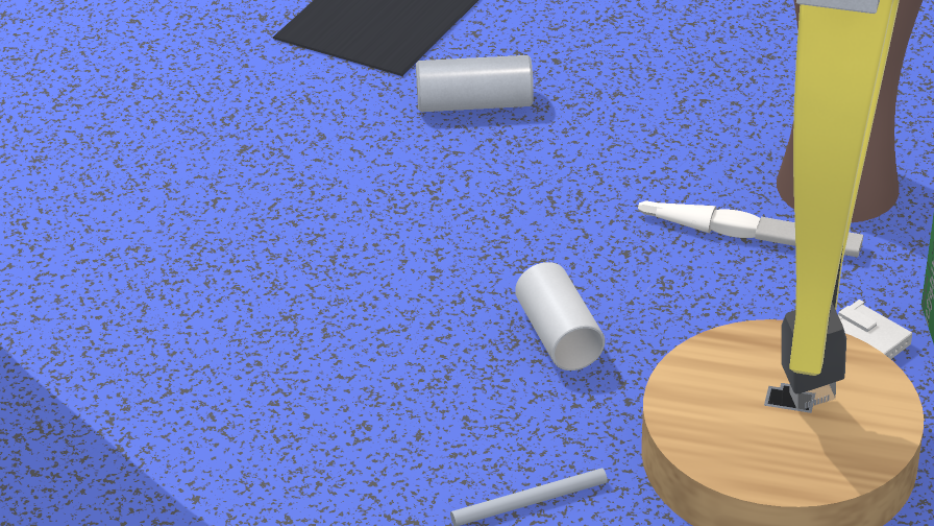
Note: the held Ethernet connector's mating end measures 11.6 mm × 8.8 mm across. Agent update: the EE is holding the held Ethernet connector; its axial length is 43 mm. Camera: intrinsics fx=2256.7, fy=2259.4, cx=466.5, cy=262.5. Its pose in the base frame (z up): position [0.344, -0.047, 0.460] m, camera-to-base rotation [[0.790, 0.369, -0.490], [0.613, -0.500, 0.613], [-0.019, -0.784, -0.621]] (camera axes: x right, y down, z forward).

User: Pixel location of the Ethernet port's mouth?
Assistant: [789, 399]
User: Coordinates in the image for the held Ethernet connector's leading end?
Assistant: [812, 396]
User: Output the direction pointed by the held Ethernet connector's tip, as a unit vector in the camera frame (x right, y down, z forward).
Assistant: [0.12, 0.53, 0.84]
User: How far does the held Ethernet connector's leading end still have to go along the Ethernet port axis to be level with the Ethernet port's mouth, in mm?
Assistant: 2.9 mm
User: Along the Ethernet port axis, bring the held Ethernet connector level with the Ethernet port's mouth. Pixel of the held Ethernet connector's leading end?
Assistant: [811, 403]
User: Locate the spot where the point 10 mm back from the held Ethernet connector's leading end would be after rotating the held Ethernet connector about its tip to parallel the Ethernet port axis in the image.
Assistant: [815, 370]
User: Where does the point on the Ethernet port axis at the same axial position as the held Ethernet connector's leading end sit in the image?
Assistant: [790, 392]
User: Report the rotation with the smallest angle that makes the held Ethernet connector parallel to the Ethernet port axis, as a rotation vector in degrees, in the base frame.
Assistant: [-19, -7, 0]
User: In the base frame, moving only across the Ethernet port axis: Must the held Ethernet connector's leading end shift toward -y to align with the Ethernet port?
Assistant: Yes
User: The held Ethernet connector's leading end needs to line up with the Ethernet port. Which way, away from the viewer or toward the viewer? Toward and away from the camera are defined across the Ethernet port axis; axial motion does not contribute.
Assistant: Away
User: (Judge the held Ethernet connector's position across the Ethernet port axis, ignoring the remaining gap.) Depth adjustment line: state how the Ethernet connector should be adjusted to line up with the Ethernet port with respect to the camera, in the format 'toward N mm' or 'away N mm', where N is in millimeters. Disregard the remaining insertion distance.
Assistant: away 0.8 mm
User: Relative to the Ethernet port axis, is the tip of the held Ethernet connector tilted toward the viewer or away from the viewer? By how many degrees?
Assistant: 20° away
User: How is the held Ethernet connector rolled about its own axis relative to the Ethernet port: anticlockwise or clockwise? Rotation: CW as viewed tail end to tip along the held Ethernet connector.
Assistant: Anticlockwise
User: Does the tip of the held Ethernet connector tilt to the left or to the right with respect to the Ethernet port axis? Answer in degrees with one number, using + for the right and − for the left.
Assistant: 2
